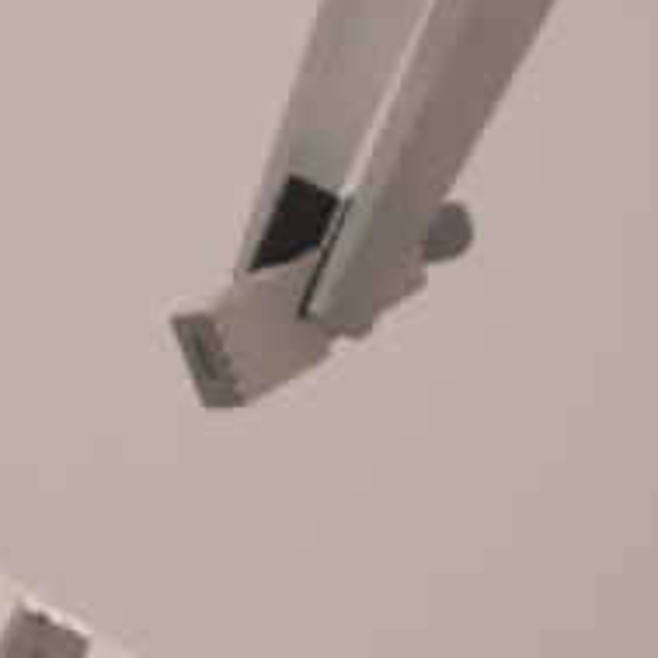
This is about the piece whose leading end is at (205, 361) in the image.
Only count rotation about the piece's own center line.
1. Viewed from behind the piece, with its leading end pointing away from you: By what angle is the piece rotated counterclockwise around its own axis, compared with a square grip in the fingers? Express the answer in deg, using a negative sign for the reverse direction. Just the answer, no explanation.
-24
